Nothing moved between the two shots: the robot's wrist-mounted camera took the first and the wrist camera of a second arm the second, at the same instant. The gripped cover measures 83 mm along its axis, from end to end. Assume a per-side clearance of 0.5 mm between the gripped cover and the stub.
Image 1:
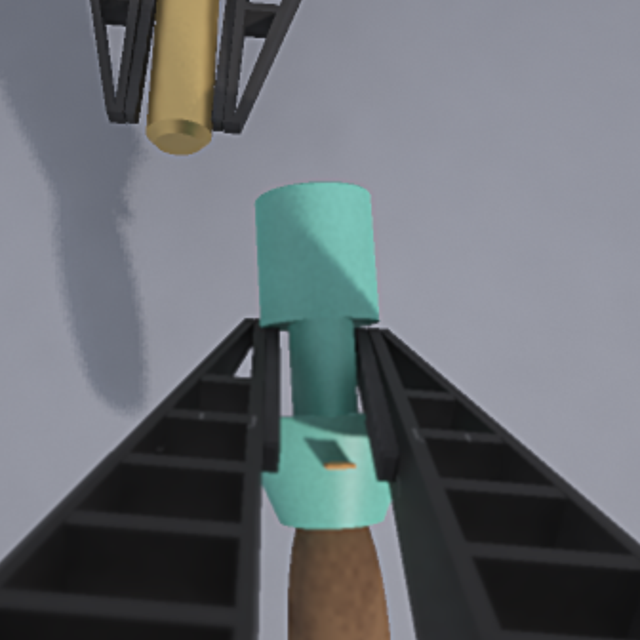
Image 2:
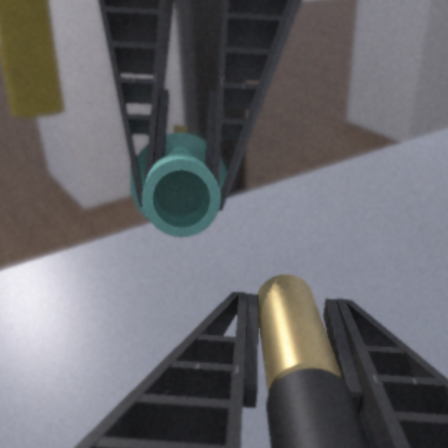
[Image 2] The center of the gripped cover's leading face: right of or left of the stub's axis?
left
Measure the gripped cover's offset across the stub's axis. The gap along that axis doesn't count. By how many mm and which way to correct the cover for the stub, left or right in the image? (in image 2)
22 mm right
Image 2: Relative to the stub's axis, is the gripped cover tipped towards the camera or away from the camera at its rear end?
away
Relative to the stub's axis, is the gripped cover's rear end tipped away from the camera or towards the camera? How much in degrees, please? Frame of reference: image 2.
away, 7°
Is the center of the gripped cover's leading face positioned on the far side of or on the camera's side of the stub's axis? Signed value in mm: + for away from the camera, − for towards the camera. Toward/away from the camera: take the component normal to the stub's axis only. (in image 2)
-18
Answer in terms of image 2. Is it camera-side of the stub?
Yes.
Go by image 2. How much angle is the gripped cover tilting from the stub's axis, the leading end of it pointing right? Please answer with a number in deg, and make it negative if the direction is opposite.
5
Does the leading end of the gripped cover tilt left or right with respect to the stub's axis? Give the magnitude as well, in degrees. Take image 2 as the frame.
right, 5°
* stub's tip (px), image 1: [178, 144]
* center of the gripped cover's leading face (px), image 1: [311, 198]
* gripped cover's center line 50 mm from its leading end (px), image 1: [332, 531]
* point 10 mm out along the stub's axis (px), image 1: [174, 194]
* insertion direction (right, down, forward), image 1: [0.04, -0.96, 0.29]
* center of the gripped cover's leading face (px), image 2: [181, 199]
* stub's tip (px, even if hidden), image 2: [283, 297]
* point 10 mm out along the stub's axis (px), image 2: [279, 278]
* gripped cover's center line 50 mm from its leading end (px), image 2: [178, 177]
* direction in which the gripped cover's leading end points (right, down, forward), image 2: [0.10, 0.29, -0.95]
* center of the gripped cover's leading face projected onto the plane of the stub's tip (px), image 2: [176, 221]
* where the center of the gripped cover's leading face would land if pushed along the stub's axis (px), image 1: [313, 103]
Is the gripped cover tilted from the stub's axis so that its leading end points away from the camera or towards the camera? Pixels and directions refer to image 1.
towards
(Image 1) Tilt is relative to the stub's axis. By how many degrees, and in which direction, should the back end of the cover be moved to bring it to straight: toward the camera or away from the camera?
8°, toward the camera
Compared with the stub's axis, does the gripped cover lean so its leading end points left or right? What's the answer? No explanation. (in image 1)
left
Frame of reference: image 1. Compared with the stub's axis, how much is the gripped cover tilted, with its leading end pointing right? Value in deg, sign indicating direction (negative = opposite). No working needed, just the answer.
-5
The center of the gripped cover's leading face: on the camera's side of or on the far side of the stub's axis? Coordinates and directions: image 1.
camera's side
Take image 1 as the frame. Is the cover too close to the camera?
Yes.
